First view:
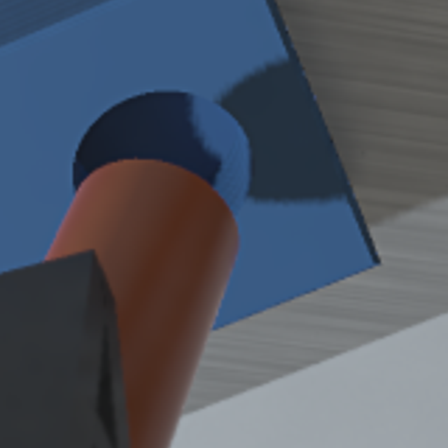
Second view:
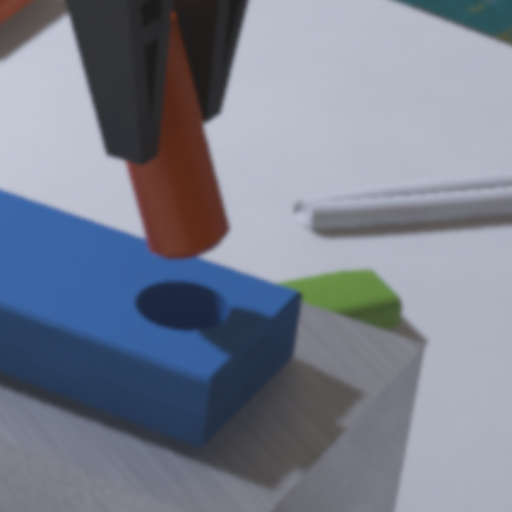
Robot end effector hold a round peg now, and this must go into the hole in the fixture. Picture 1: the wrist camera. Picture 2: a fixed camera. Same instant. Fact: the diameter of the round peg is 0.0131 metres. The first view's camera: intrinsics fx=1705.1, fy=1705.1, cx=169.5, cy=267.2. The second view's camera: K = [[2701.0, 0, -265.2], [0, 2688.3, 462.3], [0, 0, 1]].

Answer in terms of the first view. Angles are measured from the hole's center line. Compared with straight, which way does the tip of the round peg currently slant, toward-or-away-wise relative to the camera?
Toward the camera
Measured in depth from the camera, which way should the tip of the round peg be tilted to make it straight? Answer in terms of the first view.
Away from the camera
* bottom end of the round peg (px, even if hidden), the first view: (160, 217)
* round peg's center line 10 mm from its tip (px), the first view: (125, 301)
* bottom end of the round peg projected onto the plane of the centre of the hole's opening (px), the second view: (185, 299)
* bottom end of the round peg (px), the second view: (191, 246)
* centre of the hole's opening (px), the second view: (182, 305)
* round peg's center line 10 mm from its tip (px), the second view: (176, 188)
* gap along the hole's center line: 9.9 mm
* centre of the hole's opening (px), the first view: (163, 173)
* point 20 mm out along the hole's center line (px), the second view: (195, 196)
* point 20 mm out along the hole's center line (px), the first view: (188, 303)
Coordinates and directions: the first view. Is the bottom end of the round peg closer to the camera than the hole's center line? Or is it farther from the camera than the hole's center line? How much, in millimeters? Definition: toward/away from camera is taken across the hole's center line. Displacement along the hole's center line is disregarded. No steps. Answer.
1.7 mm closer
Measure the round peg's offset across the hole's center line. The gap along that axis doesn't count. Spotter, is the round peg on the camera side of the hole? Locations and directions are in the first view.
Yes
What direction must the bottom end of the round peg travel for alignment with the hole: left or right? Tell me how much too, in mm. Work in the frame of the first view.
0.9 mm right
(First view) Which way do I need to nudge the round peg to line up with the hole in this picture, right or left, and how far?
Right, 0.9 mm
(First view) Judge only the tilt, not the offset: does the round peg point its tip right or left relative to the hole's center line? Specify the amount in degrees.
21° right
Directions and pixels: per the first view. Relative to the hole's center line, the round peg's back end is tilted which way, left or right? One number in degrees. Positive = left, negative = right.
21
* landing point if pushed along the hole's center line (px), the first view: (149, 157)
